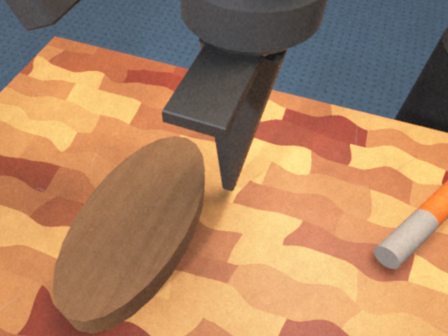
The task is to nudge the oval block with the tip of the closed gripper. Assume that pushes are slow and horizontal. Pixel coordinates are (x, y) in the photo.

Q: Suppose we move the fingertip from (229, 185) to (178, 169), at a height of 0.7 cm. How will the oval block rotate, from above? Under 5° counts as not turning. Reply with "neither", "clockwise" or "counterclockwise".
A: counterclockwise
